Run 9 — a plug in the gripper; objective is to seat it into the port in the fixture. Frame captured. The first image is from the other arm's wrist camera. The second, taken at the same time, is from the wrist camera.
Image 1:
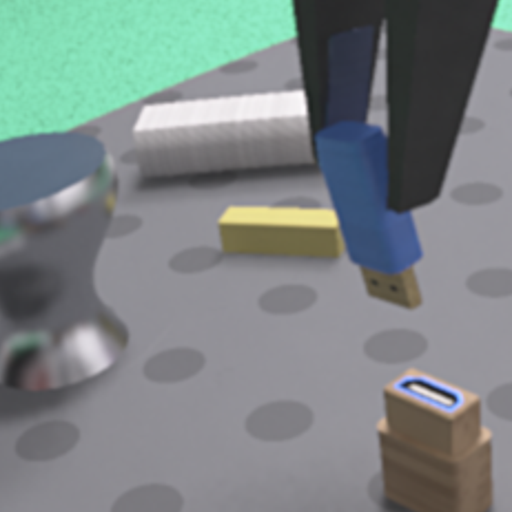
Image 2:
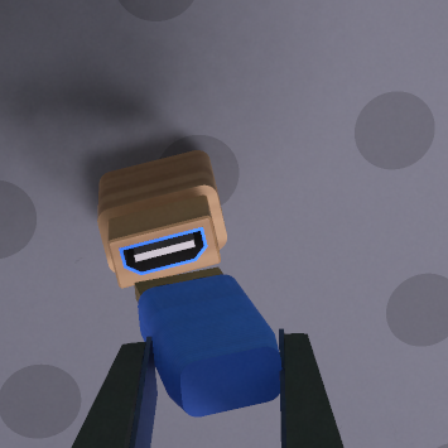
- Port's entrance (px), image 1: (431, 391)
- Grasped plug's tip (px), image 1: (398, 298)
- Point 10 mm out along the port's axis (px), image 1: (428, 352)
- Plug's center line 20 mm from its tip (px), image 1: (371, 209)
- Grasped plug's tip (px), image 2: (177, 287)
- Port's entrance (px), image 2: (164, 252)
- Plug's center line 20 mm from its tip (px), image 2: (204, 334)
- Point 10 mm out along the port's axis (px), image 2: (166, 277)
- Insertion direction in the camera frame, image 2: [-0.14, -0.20, 0.97]
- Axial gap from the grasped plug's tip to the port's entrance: 24.7 mm
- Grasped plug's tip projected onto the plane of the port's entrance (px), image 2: (171, 224)
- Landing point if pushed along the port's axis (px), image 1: (406, 399)
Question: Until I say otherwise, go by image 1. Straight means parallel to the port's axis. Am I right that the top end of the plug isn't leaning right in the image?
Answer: Yes
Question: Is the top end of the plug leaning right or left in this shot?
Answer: Left.
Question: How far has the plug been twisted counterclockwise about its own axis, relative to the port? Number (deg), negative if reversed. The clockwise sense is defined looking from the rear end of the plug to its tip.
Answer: -8.4
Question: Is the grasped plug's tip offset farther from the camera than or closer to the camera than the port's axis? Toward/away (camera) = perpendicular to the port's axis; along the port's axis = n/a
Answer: Closer
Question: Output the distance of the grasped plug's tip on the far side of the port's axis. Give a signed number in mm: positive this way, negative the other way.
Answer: -2.2
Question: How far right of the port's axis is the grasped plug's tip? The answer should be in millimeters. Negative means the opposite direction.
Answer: -5.3
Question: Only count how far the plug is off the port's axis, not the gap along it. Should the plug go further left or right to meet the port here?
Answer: right
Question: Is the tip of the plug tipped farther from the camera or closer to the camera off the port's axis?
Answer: Closer
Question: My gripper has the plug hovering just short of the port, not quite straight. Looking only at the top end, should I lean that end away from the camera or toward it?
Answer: Toward the camera.
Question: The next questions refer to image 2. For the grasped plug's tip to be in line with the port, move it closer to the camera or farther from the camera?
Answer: Farther
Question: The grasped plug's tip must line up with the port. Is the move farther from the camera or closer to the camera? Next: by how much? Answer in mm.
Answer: 5.5 mm farther
